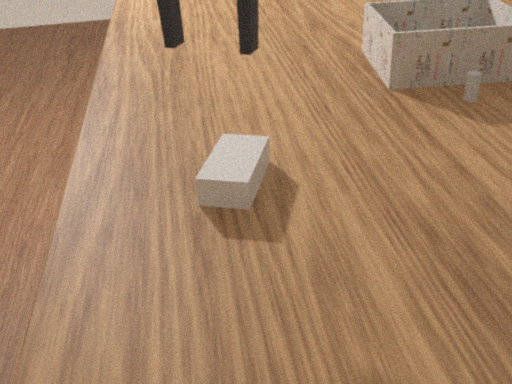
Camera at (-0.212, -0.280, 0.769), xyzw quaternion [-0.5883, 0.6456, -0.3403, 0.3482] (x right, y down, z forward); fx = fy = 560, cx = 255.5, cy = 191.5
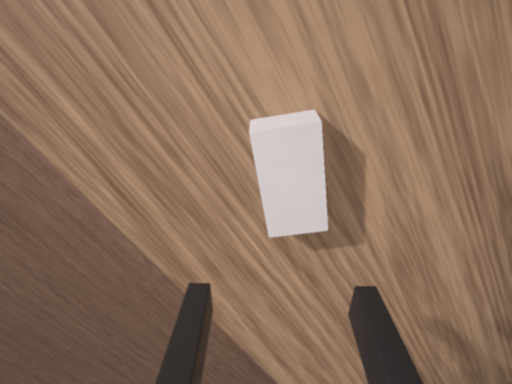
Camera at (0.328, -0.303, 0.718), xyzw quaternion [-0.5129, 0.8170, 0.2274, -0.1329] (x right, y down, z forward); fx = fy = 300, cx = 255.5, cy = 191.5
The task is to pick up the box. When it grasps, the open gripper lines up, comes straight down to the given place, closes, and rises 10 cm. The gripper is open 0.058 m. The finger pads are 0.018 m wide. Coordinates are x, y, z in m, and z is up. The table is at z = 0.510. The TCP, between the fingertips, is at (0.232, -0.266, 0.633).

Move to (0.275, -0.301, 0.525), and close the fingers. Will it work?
No

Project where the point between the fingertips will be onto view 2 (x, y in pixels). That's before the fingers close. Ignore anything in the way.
(294, 103)

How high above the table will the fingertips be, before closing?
0.015 m
